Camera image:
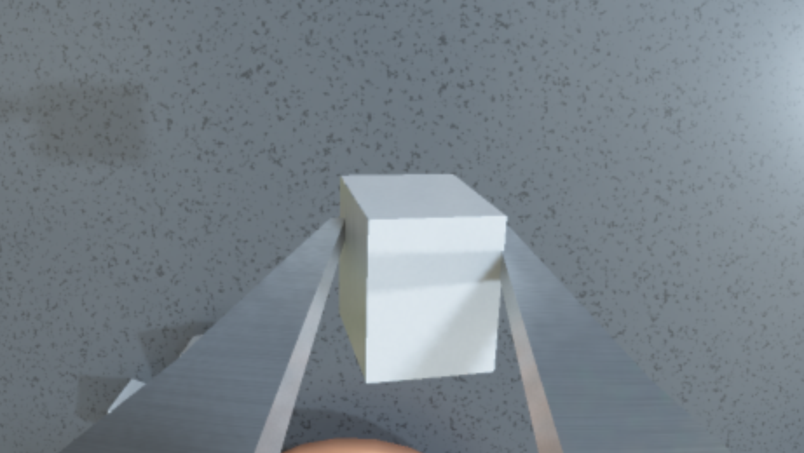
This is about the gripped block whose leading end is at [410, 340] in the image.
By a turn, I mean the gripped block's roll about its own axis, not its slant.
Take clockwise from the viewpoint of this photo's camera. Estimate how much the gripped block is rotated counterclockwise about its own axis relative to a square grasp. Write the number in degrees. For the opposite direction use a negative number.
15
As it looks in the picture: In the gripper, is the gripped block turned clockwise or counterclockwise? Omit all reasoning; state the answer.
counterclockwise
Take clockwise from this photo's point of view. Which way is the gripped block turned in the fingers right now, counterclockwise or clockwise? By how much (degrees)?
15° counterclockwise
